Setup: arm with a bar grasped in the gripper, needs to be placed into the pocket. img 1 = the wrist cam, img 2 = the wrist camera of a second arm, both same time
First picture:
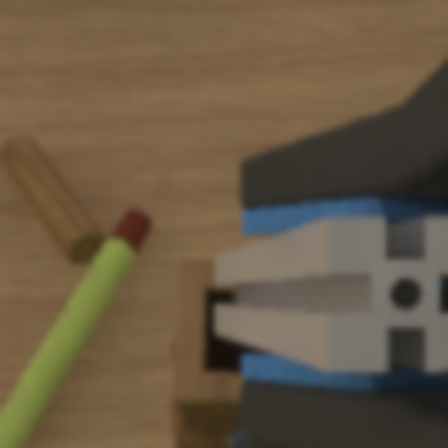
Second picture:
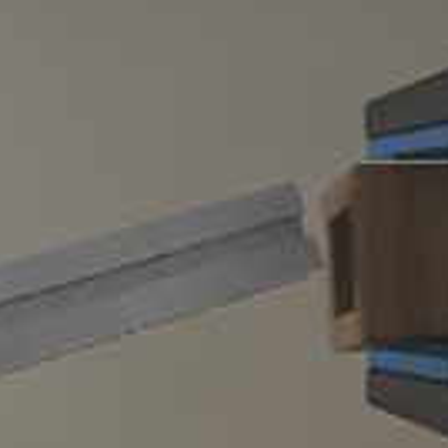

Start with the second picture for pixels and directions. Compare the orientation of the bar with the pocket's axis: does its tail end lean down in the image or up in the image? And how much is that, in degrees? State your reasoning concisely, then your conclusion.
Tip at (297, 232)
20 mm back along its center line: (125, 284)
If it were straight, that would be at (114, 237)
The difference has a component of 47.5 px down in the image
At about 9.32 px/mm, that's 47.5 / 9.32 = 5.1 mm
Its tail end leans asin(5.1 / 20) = 15° that way, so its tip points up in the image
Final answer: down, 15°

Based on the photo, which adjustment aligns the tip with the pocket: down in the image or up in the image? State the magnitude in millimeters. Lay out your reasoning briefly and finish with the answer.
Tip at (297, 232), pocket at (340, 263)
Gap along the axis ≈ 4.8 mm
Pushed straight in, it lands at (339, 230)
Its miss has a component of 32.4 px up in the image
Scale that way ≈ 8.76 px/mm
Offset = 32.4 / 8.76 = 3.7 mm
Final answer: down, 3.7 mm

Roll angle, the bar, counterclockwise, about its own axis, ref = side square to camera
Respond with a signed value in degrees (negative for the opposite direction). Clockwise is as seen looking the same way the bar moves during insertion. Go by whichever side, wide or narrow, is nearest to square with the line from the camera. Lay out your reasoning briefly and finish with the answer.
Across its tip, its midline runs from (283, 190) to (312, 273)
Square to the camera, that would run from (284, 189) to (310, 274)
So it's rolled about 7° counterclockwise
Final answer: +7

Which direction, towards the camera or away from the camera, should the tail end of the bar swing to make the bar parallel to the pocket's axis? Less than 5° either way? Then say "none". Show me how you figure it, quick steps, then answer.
If it were straight, the bar would be seen about 80° from end-on
It's seen about 72° from end-on
Its tail end leans 80 - 72 = 8° towards the camera, so its tip points away from the camera
Final answer: away

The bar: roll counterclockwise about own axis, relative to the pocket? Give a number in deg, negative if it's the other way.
+2
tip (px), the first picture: (252, 294)
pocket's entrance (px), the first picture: (248, 330)
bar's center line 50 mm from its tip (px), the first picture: (293, 294)
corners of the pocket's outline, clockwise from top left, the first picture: (206, 289), (291, 290), (290, 373), (204, 371)
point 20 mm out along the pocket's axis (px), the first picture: (246, 289)
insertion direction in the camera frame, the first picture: [-0.07, 0.28, 0.96]
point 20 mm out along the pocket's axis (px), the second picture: (161, 269)
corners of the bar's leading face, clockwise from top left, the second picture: (272, 200), (294, 180), (324, 266), (300, 281)
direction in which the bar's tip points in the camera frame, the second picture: [0.86, -0.27, 0.43]
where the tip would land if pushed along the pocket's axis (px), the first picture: (253, 304)

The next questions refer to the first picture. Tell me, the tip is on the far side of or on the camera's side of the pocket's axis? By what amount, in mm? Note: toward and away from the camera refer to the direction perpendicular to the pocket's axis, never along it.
far side, 3.6 mm

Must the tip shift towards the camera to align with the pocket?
yes

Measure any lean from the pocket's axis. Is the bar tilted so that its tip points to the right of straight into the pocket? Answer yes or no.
no

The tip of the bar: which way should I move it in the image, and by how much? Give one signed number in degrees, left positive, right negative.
-5°
